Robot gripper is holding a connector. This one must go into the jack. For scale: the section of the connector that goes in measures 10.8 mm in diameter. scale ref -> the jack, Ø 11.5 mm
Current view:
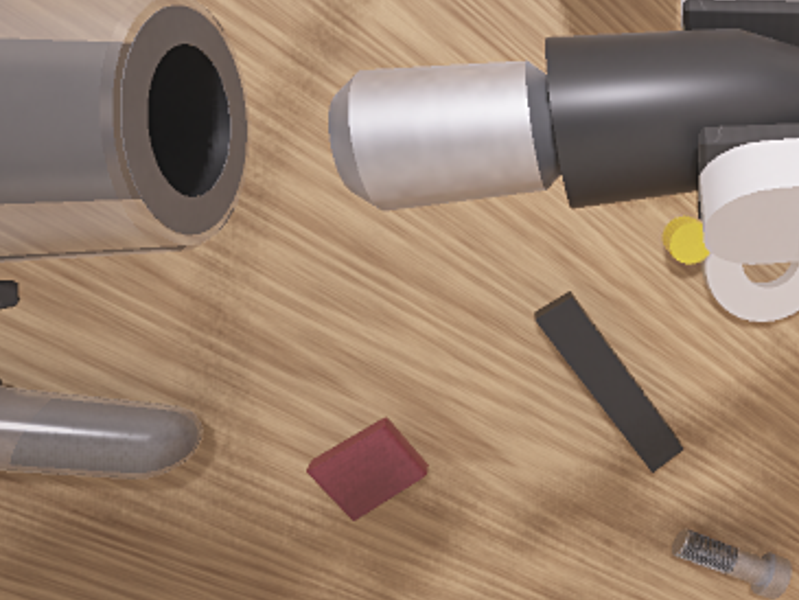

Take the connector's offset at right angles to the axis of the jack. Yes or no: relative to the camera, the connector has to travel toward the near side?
No
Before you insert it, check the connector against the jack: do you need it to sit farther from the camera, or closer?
Farther
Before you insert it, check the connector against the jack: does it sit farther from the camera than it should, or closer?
Closer
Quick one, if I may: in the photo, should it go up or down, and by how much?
Up, 1.8 mm
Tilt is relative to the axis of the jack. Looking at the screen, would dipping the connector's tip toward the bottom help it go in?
No
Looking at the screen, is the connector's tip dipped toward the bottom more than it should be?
Yes
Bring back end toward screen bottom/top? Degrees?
Toward screen bottom, 6°
